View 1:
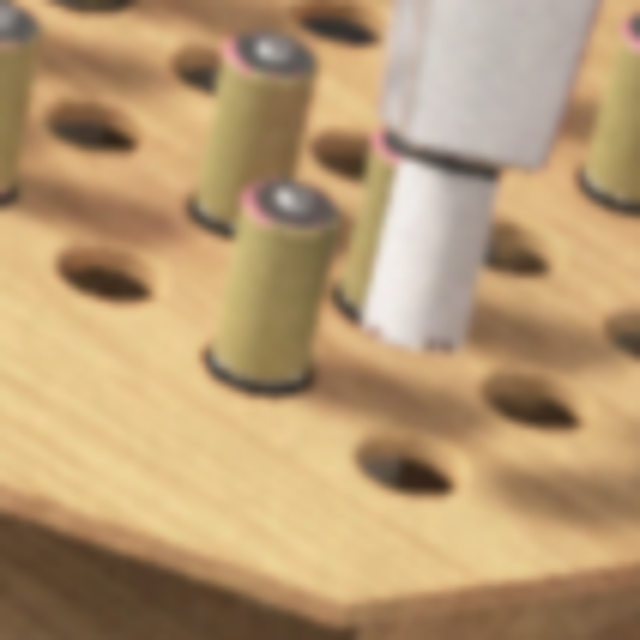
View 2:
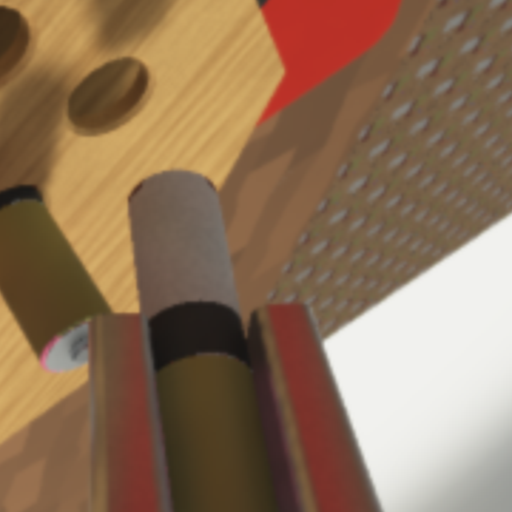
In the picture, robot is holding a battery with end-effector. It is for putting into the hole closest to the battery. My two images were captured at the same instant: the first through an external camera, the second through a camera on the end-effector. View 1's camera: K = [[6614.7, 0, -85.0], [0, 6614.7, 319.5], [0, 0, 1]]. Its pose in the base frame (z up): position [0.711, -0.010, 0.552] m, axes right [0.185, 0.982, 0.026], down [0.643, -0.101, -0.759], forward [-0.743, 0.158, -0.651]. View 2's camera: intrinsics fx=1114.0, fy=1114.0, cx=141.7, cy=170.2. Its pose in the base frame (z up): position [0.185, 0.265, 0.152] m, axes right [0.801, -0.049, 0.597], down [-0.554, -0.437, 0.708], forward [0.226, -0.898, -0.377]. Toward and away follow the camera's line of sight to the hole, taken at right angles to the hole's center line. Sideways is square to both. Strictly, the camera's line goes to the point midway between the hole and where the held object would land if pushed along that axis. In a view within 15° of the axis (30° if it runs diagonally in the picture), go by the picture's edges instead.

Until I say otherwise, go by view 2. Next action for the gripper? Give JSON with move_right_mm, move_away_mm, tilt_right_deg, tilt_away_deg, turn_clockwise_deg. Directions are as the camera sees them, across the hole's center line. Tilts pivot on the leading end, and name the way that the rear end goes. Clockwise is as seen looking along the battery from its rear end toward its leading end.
{"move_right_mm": 1.2, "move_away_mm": -2.7, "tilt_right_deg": 20, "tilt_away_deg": 15, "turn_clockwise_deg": 0}
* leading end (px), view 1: (411, 343)
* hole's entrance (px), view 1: (411, 463)
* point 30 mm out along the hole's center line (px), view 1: (468, 222)
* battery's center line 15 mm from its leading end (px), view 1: (443, 202)
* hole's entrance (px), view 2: (111, 97)
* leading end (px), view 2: (172, 198)
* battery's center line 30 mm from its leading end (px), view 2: (207, 428)
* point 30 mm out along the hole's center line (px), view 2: (247, 282)
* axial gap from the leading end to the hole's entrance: 14.7 mm
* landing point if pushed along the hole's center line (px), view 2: (110, 113)
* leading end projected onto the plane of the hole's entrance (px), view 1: (383, 459)
